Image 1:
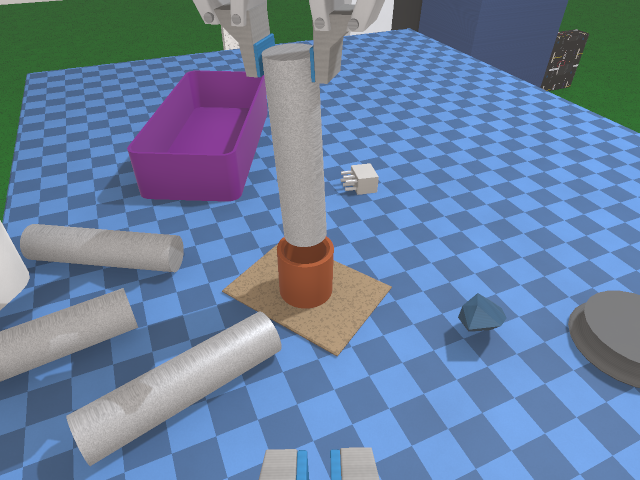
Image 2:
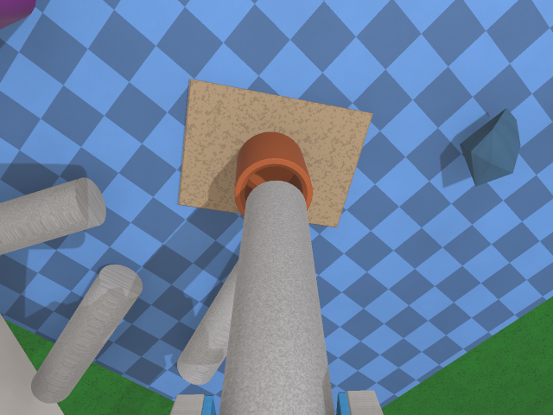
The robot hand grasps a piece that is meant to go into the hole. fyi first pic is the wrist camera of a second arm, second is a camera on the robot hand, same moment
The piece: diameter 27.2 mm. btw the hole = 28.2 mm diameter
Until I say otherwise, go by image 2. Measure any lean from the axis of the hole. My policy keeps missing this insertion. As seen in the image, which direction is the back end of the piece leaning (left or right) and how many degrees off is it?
Left, 3 degrees
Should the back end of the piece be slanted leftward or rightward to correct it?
It should be slanted rightward.
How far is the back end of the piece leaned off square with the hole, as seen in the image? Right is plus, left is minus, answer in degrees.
-3°
